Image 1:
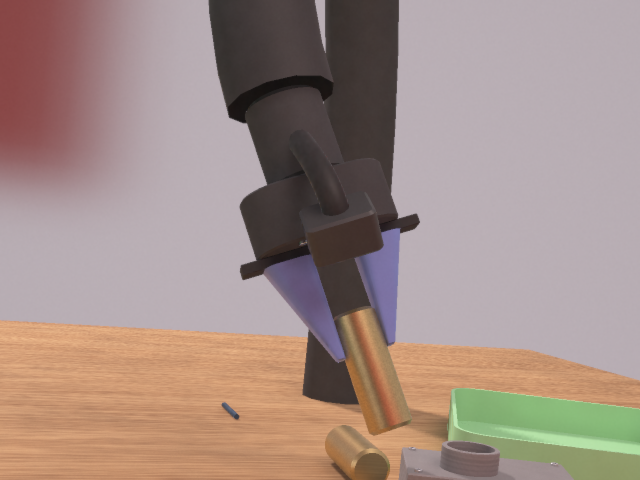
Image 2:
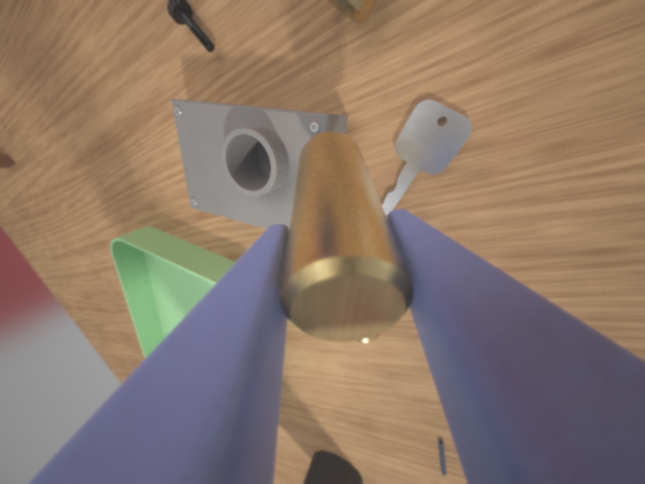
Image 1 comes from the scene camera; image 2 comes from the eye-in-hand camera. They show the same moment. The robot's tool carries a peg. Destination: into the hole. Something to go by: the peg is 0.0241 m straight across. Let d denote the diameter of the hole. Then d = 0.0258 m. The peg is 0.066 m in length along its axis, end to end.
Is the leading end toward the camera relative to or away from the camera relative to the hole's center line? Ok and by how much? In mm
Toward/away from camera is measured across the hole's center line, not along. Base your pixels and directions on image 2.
toward, 43.3 mm

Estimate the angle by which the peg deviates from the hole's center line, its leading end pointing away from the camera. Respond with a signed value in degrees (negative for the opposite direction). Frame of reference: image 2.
+19

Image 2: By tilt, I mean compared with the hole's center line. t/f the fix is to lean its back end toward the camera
false
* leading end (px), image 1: (391, 429)
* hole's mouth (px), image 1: (471, 447)
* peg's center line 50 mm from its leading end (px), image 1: (361, 340)
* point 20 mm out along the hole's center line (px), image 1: (475, 410)
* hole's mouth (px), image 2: (247, 163)
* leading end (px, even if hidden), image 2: (330, 163)
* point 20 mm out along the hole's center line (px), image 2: (216, 171)
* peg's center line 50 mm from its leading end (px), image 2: (340, 251)
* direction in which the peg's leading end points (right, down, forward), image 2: [-0.02, -0.65, 0.76]
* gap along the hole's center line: 6.1 mm
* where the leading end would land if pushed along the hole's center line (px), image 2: (335, 160)
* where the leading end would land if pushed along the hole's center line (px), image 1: (390, 441)

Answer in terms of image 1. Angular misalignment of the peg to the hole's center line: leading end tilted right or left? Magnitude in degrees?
right, 26 degrees

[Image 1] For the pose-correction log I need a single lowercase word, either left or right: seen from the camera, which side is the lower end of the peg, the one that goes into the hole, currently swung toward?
right
